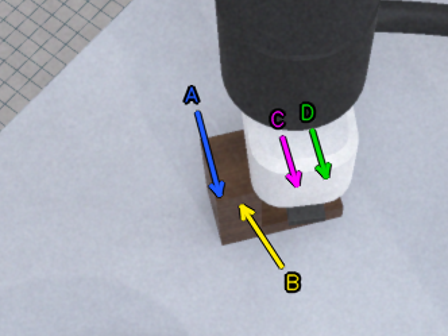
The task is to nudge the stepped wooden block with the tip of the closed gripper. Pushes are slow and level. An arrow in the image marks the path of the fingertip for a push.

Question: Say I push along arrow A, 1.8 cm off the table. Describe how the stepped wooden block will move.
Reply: It slides, and turns counterclockwise by about 40° (seen from above).
